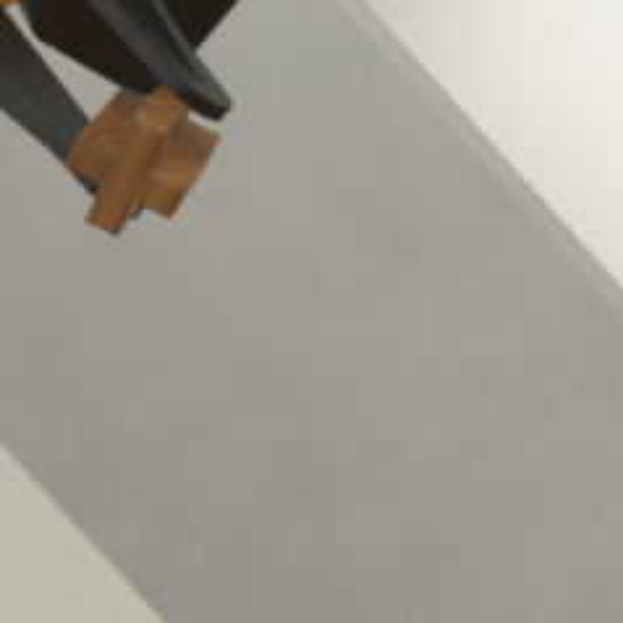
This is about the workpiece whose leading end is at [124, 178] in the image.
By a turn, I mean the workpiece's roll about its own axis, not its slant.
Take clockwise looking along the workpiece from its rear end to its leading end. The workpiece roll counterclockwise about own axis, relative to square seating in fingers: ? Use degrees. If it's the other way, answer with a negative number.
-15
